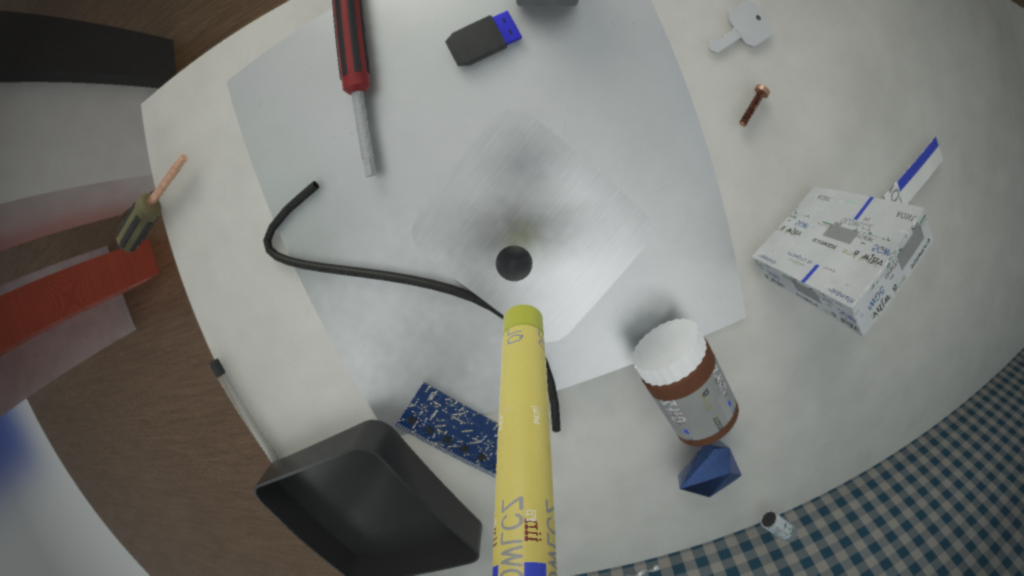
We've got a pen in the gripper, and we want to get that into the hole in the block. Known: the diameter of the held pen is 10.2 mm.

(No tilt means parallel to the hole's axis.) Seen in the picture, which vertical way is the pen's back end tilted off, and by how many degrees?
Down, 18°

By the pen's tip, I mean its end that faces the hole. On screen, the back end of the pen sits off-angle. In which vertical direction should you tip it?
Up

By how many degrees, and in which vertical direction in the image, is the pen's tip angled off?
18° up

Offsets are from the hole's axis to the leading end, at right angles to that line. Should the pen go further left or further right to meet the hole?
left

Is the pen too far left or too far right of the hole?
right

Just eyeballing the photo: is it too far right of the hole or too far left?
It's too far right.
